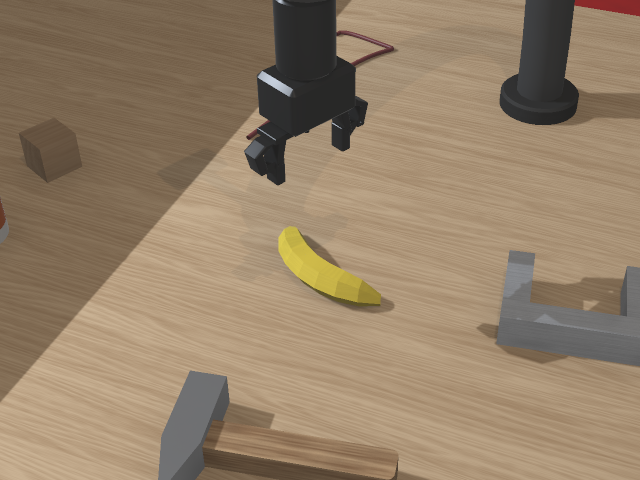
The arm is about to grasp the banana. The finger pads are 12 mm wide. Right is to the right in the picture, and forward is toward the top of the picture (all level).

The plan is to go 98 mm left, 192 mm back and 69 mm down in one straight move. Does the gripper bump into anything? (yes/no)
no
